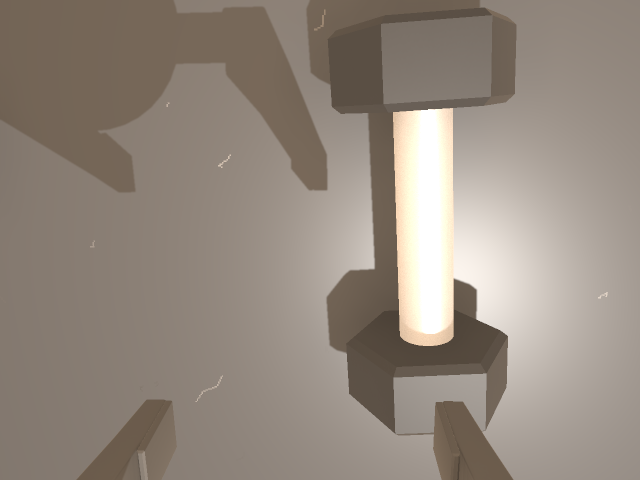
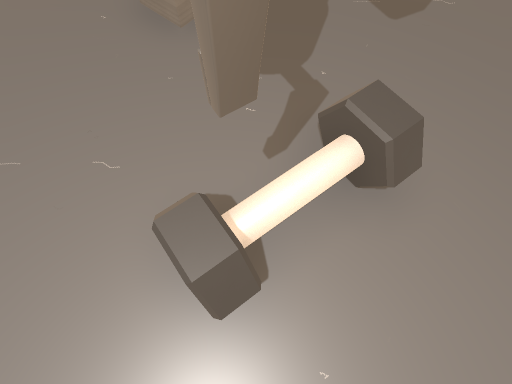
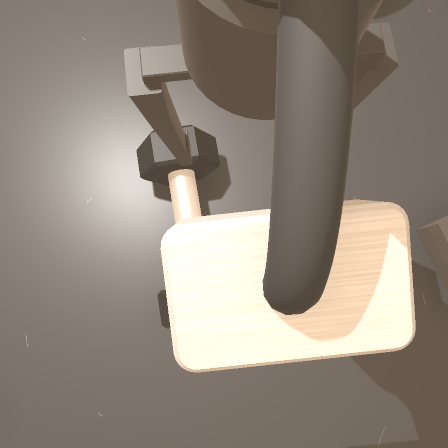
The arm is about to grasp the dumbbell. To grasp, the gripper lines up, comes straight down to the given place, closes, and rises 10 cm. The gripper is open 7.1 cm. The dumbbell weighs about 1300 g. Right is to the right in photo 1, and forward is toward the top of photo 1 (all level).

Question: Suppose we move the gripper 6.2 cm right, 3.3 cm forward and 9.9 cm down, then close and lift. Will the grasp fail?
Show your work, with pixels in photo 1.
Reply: Open fingertips: (378, 226) and (541, 225)
Their height above the table: 2.7 cm
Way in: clear.
The fingers overlap it by 1.7 cm from their tips.
Width at the pads: 2.3 cm
Once gripped, the pads press on it head-on.
Weight: about 1300 g
Center of mass: (424, 227), 0.0 cm horizontally from the middle of where it's gripped
The pads can hold that.
Answer: No.

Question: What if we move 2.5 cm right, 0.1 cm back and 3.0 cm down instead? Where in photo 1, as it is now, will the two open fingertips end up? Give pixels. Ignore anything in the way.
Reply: (279, 371) and (496, 372)

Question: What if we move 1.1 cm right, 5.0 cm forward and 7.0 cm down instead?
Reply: (251, 200) and (438, 198)

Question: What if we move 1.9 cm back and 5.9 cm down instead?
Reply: (223, 376) and (404, 377)
